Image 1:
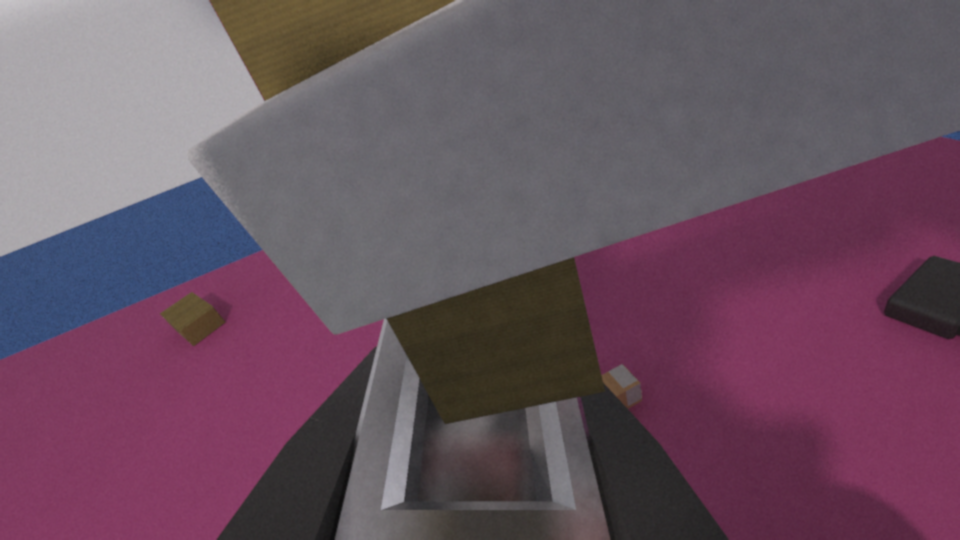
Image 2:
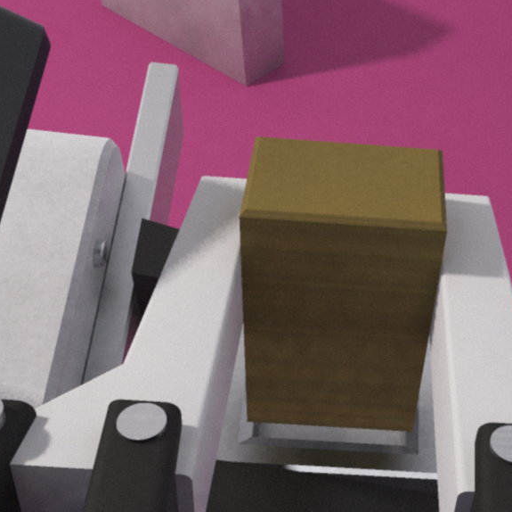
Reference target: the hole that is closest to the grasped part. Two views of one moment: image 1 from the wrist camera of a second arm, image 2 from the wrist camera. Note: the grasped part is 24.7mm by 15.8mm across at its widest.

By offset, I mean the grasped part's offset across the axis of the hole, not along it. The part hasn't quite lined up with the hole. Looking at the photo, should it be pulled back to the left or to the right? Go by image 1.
It should be pulled back to the left.
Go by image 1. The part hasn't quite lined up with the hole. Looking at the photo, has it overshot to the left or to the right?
It has overshot to the right.
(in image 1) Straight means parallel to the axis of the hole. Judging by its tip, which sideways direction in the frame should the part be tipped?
Left
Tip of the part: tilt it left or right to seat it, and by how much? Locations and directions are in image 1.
Left by 18°
